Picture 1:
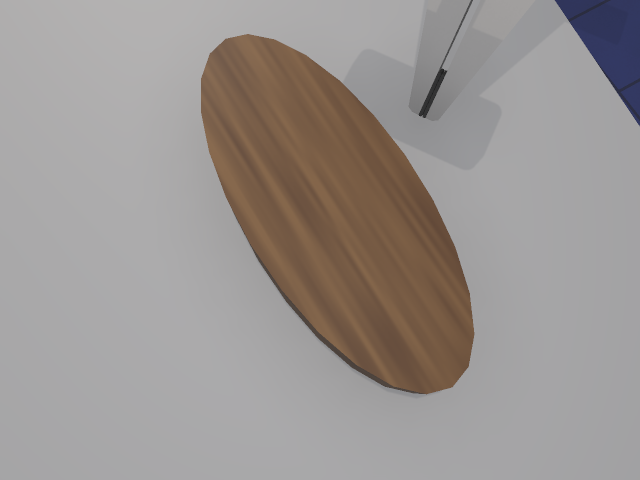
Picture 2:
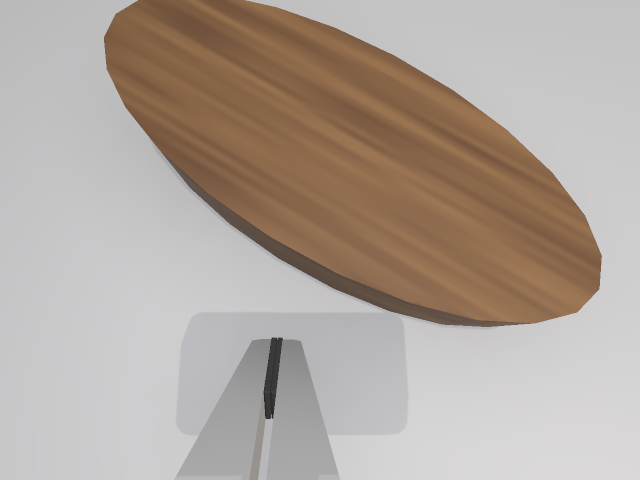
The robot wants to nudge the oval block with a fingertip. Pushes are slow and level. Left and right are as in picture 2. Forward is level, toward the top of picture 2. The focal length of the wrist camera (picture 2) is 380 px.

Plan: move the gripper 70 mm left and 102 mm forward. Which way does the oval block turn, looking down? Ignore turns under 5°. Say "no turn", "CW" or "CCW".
no turn

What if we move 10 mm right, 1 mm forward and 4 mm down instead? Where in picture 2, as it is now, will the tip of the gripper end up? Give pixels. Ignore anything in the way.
[312, 344]

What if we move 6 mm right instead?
[299, 349]

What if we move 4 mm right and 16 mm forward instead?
[292, 296]

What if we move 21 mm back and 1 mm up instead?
[275, 426]
